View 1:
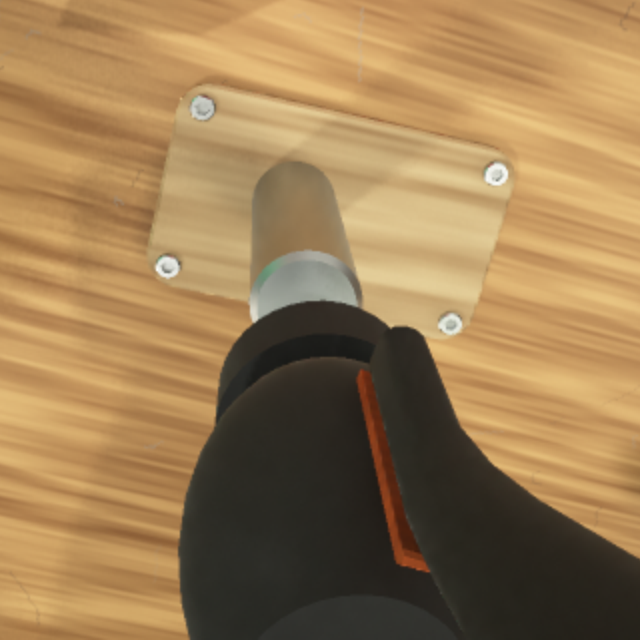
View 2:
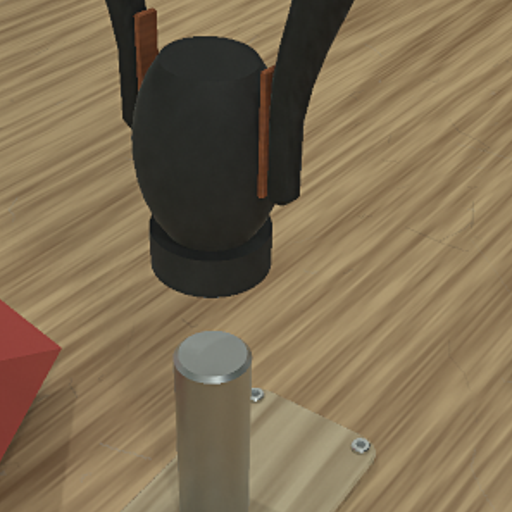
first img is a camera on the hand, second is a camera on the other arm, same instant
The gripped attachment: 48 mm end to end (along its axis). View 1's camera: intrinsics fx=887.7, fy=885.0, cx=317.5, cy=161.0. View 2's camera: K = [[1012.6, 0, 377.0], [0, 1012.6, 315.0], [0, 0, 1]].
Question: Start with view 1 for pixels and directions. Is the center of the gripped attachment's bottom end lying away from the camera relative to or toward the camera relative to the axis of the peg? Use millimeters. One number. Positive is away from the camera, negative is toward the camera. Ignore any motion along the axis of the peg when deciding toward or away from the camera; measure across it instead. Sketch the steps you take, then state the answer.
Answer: View 1: leading end at (317, 390), peg at (306, 306)
View 2: leading end at (211, 261), peg at (212, 353)
Let g be the gap along the axis, d the offset away from view 1's camera, and s the offset to the right in view 1
s ≈ 0.1 mm
In view 1 it looks 11.1 mm out along the axis: 0.41 g + 0.91 d = 11.1
In view 2 it looks 20.1 mm out along the axis: 0.74 g - 0.19 d + 0.64 s = 20.1
Solving: g = 27.1 mm, d = 0.0 mm
So: 0.0
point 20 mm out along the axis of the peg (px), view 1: (314, 365)
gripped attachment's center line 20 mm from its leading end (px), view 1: (328, 482)
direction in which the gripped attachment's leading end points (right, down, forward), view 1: [-0.06, -0.26, 0.96]
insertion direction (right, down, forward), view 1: [-0.06, -0.25, 0.97]
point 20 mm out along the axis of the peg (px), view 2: (212, 286)
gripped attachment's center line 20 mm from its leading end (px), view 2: (210, 184)
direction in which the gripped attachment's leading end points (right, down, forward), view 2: [-0.10, 0.76, 0.64]
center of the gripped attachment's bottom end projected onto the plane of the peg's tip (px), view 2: (212, 352)
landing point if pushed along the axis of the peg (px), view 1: (307, 306)
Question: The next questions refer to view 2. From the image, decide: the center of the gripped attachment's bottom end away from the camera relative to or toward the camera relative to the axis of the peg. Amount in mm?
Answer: 0.1 mm away
